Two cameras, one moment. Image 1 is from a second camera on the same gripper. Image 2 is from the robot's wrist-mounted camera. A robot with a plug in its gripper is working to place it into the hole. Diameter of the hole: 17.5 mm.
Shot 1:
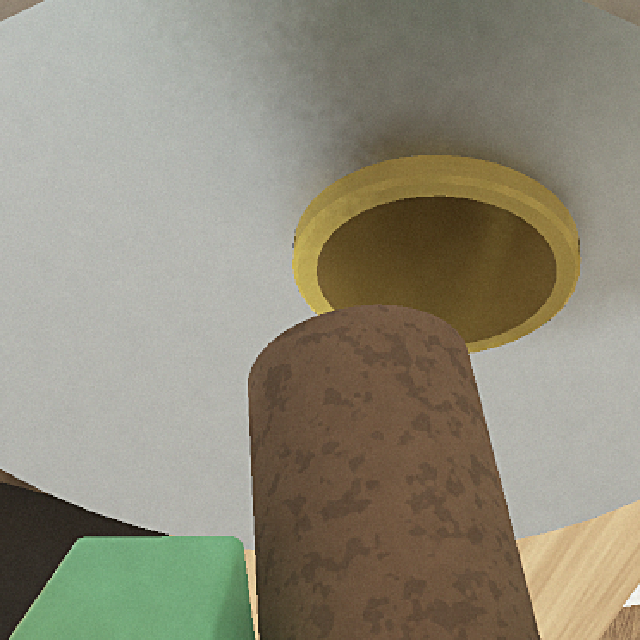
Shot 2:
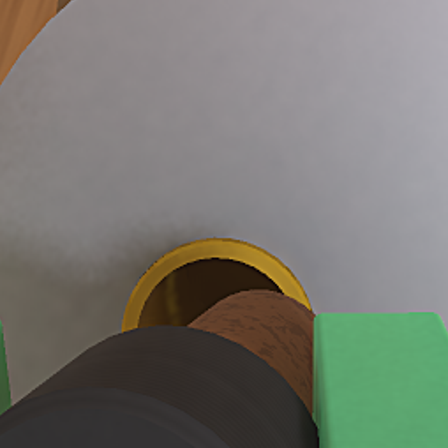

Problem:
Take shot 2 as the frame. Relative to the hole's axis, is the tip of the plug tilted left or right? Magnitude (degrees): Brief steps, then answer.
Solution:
Tip at (262, 366)
20 mm back along its center line: (211, 435)
If it were straight, that would be at (251, 434)
The difference has a component of 39.6 px left
At about 12.14 px/mm, that's 39.6 / 12.14 = 3.3 mm
Its tail end leans asin(3.3 / 20) = 9° that way, so its tip points right
Answer: 9° right
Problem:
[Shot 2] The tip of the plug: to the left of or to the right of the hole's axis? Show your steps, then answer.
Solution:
Tip at (262, 366), hole at (217, 339)
Gap along the axis ≈ 8.8 mm
Pushed straight in, it lands at (266, 343)
Its miss has a component of 48.7 px right
Scale that way ≈ 9.33 px/mm
Offset = 48.7 / 9.33 = 5.2 mm
Answer: Right
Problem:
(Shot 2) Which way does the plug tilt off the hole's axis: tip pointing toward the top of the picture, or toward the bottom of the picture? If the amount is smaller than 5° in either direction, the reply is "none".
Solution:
none
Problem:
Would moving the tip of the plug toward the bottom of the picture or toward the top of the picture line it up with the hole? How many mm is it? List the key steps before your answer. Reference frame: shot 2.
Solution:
Tip at (262, 366), hole at (217, 339)
Gap along the axis ≈ 8.8 mm
Pushed straight in, it lands at (266, 343)
Its miss has a component of 3.4 px toward the bottom of the picture
Scale that way ≈ 9.39 px/mm
Offset = 3.4 / 9.39 = 0.4 mm
Answer: 0.4 mm up
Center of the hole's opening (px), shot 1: (437, 275)
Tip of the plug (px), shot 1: (359, 375)
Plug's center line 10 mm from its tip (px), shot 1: (378, 500)
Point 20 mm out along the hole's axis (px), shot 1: (434, 520)
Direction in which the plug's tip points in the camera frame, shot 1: [-0.20, -0.70, 0.68]
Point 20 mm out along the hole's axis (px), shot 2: (198, 395)
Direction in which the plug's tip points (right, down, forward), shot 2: [0.24, 0.00, 0.97]
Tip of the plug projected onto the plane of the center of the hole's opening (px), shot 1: (365, 274)
